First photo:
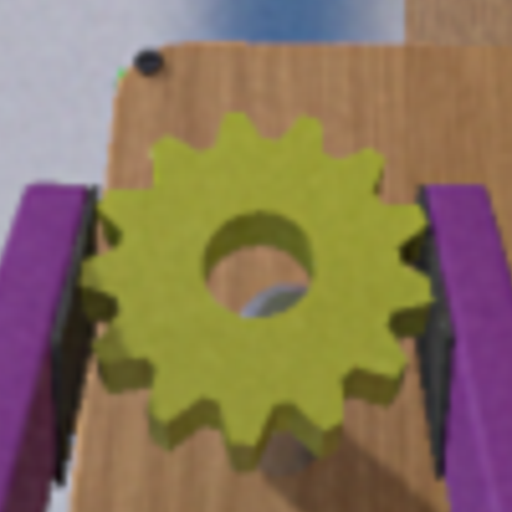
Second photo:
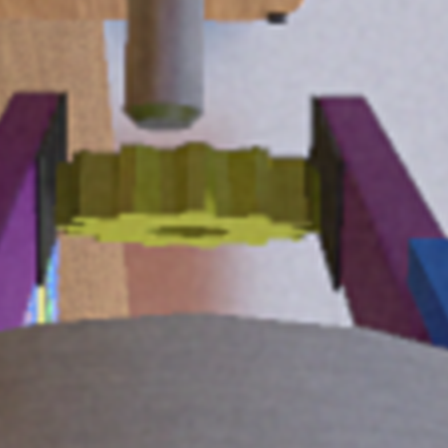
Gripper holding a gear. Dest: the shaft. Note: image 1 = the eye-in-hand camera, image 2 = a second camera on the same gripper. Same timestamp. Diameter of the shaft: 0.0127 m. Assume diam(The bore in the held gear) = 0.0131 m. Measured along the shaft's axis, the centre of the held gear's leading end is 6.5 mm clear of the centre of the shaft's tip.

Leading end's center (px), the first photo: (258, 297)
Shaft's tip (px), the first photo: (289, 325)
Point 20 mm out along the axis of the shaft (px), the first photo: (294, 253)
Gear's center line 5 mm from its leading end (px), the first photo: (258, 279)
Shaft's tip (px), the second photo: (163, 125)
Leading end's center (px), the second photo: (187, 168)
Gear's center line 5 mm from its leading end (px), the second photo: (187, 201)
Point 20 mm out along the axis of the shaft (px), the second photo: (160, 258)
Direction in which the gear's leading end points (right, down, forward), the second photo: [0.02, -0.93, 0.36]
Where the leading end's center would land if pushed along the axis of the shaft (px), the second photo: (187, 127)
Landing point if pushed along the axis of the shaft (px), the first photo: (257, 319)

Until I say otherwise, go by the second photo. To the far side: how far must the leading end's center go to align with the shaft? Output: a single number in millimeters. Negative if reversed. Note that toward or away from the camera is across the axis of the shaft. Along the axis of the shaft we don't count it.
-0.8

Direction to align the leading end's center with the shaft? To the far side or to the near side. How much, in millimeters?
Near side, 0.8 mm
